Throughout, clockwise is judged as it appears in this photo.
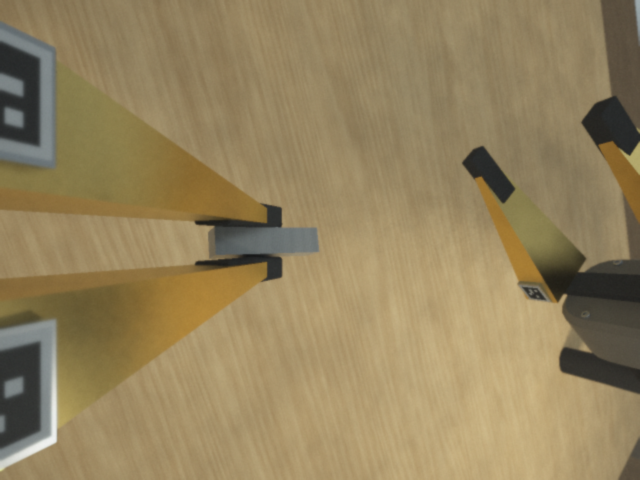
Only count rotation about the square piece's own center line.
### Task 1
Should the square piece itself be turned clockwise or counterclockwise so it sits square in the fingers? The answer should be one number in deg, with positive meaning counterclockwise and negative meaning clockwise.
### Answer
-10.0
